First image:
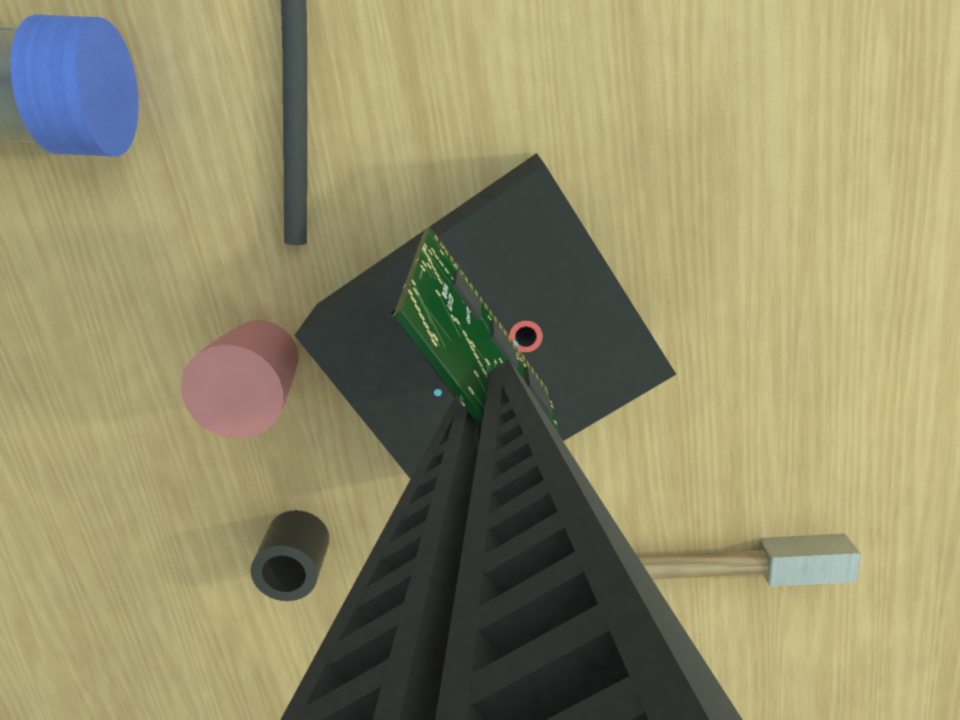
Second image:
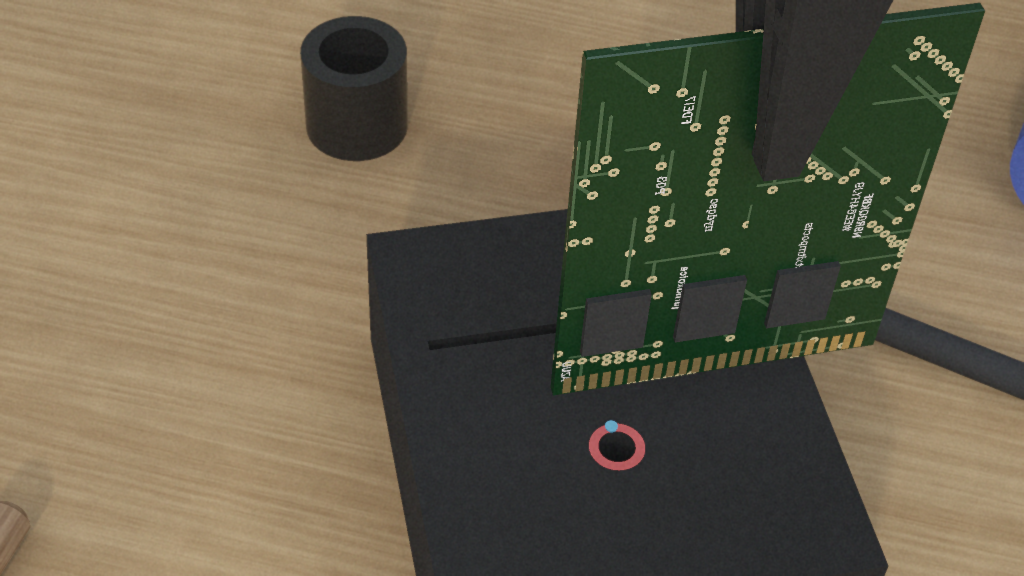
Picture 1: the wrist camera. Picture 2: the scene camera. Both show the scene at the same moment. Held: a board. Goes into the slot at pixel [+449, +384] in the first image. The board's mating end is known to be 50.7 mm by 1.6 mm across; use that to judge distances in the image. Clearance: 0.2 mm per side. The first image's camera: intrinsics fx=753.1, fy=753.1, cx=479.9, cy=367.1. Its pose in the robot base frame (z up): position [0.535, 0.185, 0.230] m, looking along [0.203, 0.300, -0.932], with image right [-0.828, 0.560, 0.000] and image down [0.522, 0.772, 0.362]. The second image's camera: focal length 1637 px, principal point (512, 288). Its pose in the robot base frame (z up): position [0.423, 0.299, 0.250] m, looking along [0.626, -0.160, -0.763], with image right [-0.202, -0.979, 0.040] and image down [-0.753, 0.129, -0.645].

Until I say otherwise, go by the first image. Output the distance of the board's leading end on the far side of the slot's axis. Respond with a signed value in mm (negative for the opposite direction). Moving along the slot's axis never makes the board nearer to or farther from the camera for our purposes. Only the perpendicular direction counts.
-25

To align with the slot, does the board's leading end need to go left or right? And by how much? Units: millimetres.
left, 9 mm

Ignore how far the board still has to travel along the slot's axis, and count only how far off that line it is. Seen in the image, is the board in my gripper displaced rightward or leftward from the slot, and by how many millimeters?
Rightward, 9 mm

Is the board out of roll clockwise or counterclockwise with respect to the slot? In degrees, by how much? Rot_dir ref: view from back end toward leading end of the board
counterclockwise, 1 degree
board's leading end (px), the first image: (489, 314)
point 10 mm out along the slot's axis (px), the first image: (447, 399)
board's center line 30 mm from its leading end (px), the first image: (491, 357)
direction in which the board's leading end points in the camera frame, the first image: [0.00, -0.36, 0.93]
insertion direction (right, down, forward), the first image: [0.00, -0.36, 0.93]
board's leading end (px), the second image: (714, 366)
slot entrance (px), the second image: (580, 324)
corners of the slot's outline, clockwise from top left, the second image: (429, 340), (725, 300), (728, 309), (431, 350)
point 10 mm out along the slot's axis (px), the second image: (585, 285)
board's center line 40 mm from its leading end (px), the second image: (754, 183)
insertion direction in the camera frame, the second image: [-0.04, 0.65, 0.76]
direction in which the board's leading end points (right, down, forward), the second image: [-0.04, 0.65, 0.76]
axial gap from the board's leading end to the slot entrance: 15 mm
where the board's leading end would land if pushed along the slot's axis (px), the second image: (701, 422)
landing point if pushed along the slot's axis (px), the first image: (488, 297)
